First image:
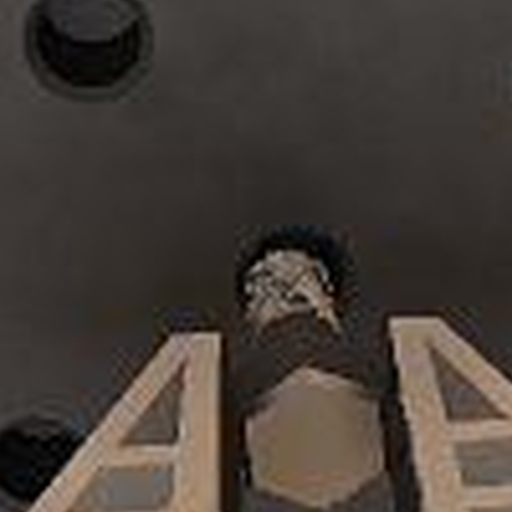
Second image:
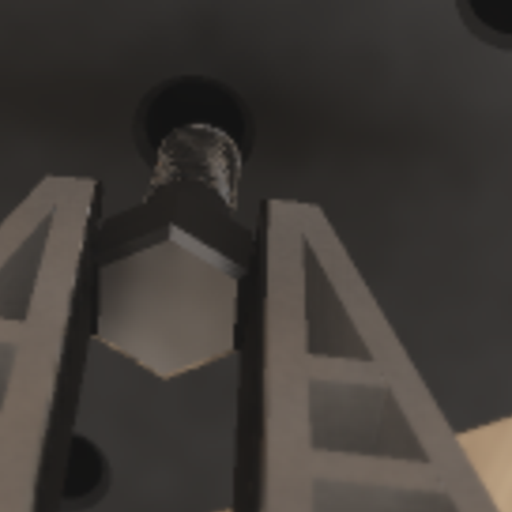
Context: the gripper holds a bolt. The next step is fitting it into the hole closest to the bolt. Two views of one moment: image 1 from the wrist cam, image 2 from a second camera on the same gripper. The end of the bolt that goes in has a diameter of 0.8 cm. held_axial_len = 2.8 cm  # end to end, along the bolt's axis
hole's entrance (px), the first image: (296, 282)
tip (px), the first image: (286, 284)
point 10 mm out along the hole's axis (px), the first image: (304, 329)
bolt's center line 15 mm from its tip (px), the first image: (301, 365)
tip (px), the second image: (199, 160)
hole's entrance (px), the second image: (193, 131)
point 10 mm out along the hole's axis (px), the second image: (183, 180)
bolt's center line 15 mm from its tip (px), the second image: (183, 233)
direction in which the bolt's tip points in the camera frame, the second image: [0.17, -0.47, 0.87]
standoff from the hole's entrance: 3 mm
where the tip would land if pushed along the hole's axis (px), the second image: (202, 145)
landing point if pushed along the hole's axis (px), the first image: (284, 270)

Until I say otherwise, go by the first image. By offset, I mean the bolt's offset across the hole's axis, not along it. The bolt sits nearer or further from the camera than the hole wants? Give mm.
Nearer, 1 mm.

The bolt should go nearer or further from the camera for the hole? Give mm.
Further, 1 mm.

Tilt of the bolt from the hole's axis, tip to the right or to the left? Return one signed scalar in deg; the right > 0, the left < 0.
0

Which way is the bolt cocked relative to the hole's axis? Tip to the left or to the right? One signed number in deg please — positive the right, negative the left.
0

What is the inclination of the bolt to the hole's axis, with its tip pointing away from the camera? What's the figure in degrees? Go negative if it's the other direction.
-2

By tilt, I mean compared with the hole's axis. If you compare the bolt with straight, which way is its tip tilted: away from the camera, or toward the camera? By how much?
Toward the camera, 2 degrees

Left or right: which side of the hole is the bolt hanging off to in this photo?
left

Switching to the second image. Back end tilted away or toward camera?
toward
